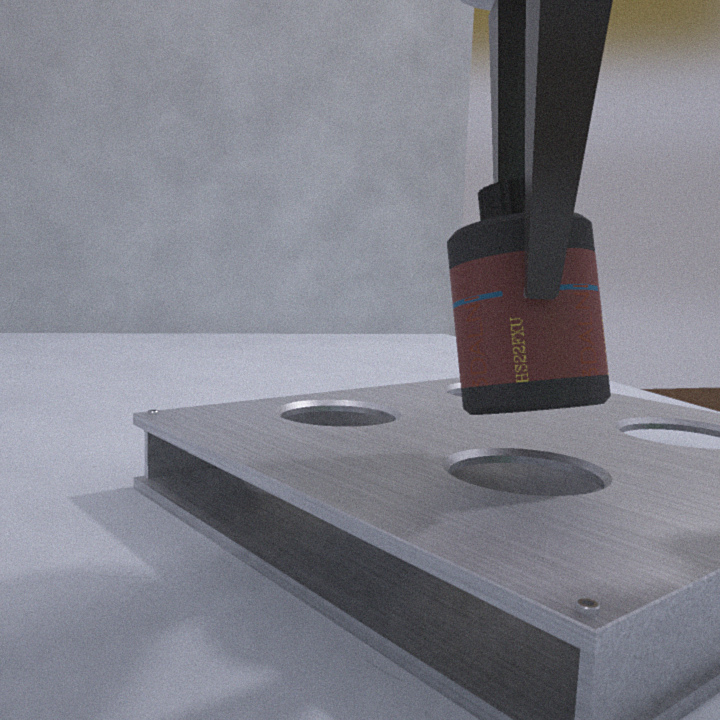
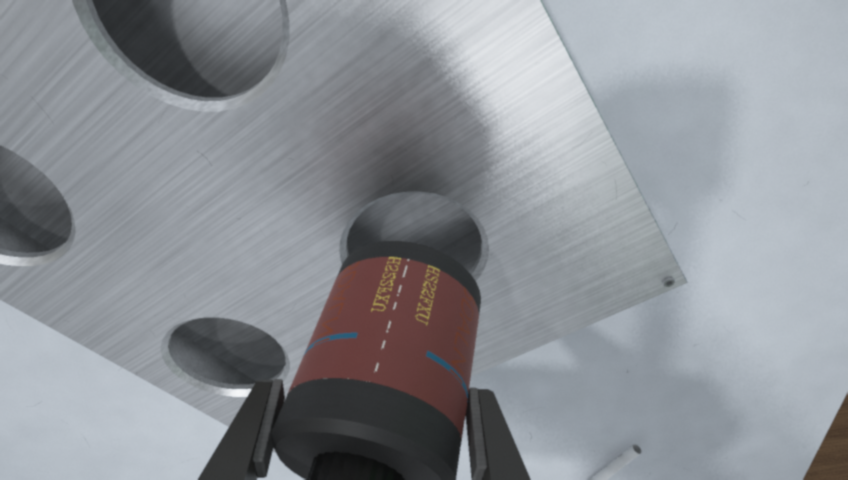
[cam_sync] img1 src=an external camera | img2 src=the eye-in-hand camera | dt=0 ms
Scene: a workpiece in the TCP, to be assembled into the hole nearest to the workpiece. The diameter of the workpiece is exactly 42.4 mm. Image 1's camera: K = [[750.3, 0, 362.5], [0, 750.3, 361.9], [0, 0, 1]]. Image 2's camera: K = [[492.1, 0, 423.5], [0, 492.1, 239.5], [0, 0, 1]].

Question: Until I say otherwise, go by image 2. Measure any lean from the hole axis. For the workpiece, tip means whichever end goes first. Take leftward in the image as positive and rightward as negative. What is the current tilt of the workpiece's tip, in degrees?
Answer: -12°
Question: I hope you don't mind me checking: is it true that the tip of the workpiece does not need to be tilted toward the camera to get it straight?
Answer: Yes
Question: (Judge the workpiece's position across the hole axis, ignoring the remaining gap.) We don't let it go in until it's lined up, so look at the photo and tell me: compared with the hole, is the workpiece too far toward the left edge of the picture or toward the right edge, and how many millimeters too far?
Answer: Toward the left edge, 1.2 mm
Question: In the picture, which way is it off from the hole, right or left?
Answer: left
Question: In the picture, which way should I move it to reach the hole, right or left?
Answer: right
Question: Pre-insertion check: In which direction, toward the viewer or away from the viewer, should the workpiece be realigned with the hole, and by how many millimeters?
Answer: Away from the viewer, 2.3 mm
